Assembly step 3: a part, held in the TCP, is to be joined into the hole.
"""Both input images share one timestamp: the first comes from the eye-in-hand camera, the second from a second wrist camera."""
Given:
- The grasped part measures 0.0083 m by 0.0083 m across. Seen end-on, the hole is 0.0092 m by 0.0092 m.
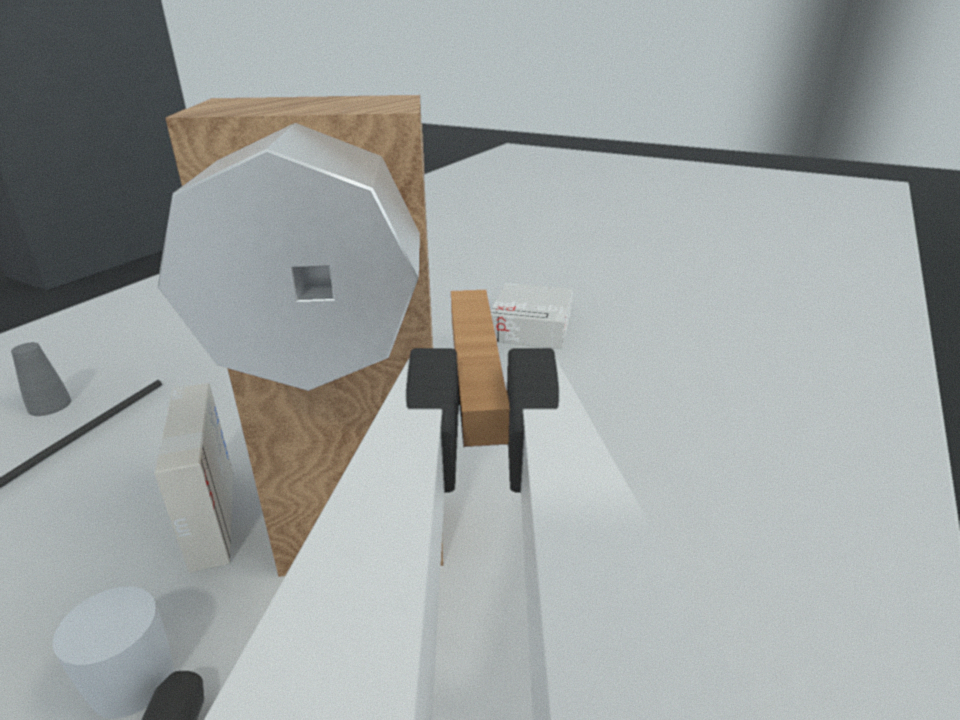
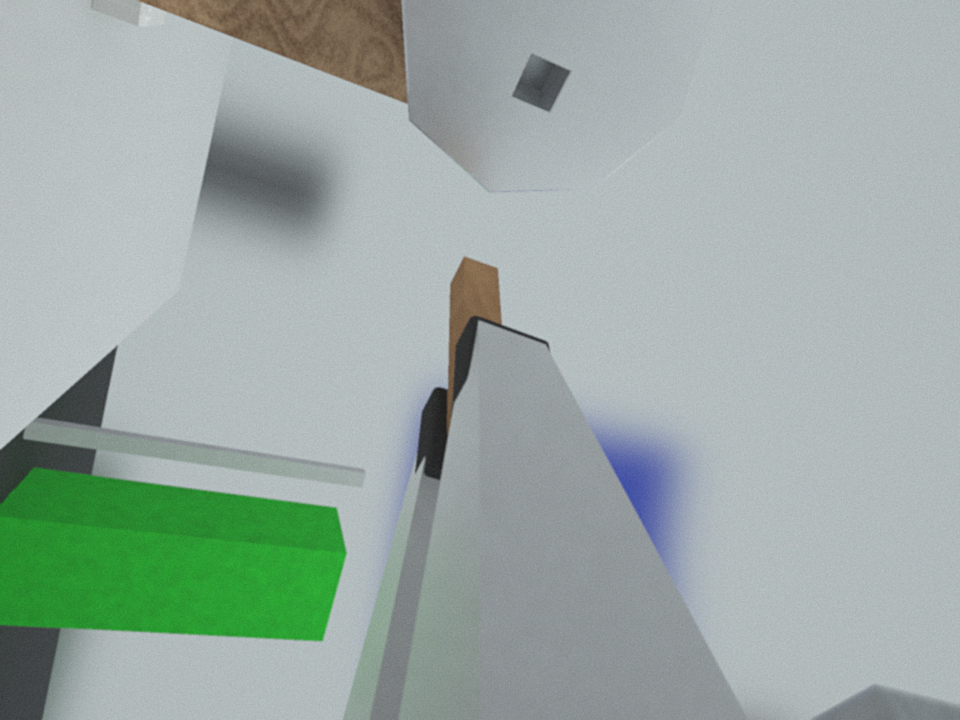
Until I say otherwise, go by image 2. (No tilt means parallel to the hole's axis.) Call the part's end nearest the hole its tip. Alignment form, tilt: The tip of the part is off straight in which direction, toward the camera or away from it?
The tip is off straight by 2.7° away from the camera.

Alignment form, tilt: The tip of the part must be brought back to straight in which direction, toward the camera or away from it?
The tip must be brought back 2.7° toward the camera.

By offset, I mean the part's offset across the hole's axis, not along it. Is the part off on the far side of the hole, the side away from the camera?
Yes

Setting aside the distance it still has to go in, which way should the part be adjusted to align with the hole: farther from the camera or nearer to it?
Nearer

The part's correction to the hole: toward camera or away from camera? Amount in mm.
Toward camera, 30.4 mm.

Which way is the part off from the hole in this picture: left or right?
left

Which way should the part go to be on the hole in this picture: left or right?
right

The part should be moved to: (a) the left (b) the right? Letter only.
b

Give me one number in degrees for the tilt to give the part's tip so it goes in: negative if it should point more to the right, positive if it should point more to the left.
+4.1°
